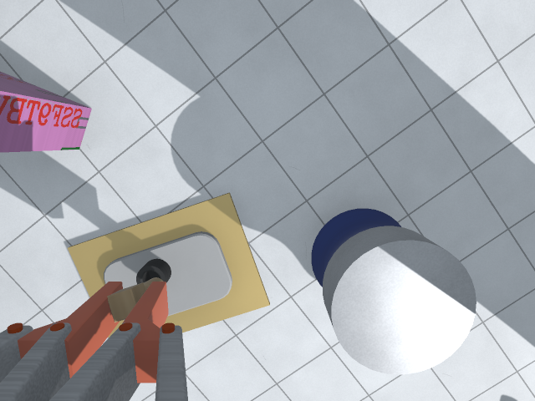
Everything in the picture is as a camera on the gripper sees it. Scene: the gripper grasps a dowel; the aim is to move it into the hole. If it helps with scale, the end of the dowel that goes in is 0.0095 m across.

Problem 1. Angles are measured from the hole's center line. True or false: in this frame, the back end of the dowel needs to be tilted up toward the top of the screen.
False
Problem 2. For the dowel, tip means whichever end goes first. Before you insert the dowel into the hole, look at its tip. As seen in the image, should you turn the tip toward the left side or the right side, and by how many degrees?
The left side, 5 degrees
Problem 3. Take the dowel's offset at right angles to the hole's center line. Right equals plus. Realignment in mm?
-4.8 mm
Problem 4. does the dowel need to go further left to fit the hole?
yes
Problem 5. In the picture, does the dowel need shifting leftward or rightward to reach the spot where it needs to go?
It needs shifting leftward.
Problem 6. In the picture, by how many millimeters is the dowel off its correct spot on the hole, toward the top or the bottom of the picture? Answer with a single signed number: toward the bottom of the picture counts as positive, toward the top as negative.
+1.3 mm
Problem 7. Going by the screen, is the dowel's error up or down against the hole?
The error is down on the screen.
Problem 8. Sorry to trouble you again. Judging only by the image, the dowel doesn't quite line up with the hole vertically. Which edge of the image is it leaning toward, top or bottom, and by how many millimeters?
Bottom, 1.3 mm
